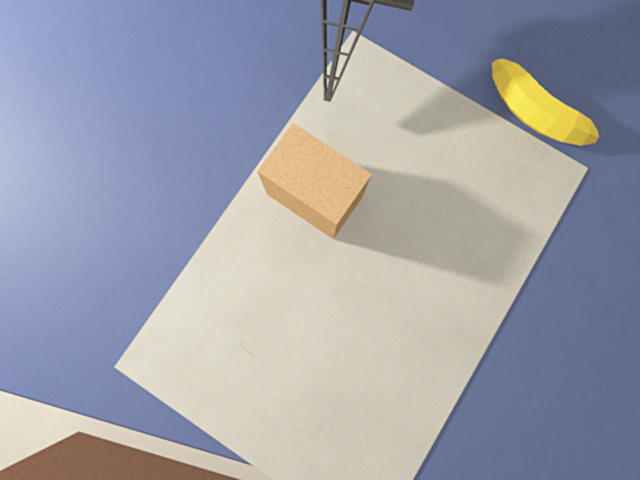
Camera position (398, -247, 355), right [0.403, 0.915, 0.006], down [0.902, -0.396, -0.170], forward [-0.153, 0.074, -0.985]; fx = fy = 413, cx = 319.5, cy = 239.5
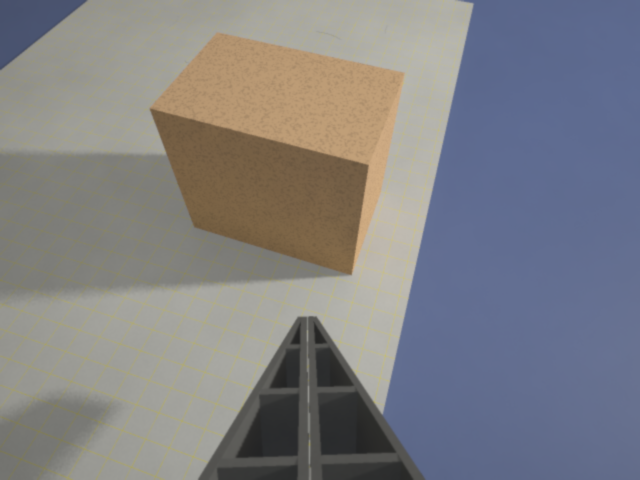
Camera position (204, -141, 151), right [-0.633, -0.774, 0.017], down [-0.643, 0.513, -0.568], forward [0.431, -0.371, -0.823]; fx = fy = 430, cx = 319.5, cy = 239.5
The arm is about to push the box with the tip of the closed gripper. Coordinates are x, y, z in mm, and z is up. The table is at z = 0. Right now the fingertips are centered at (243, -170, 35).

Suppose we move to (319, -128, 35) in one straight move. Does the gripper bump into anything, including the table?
No.
